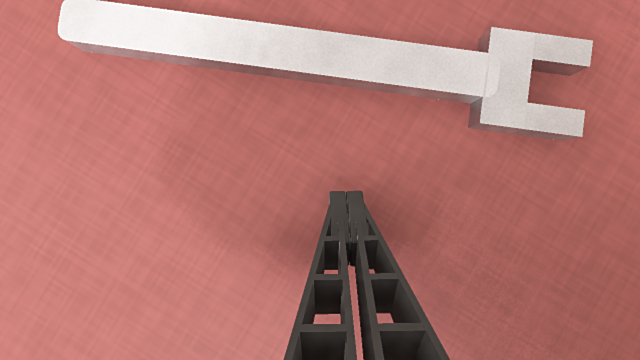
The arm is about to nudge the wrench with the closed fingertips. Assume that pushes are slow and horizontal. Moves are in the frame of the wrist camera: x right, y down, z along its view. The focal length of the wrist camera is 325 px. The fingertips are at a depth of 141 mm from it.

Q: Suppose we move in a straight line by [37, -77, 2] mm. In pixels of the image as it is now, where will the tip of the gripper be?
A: [428, 29]

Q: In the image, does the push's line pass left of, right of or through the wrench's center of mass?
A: Right of it

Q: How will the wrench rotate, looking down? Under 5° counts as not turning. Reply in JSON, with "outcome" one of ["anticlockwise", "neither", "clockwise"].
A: {"outcome": "anticlockwise"}

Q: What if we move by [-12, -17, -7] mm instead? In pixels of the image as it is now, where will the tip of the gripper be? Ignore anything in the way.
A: [316, 162]
